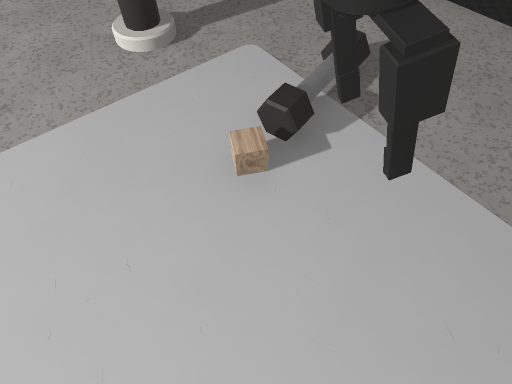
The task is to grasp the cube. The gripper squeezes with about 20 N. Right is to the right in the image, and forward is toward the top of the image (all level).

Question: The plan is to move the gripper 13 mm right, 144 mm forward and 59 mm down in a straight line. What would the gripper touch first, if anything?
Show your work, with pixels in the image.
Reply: Path of the gripper's tip: (370, 131) to (344, 78)
Height above the table: 106 mm to 46 mm
Nothing is in the way.
Answer: Nothing
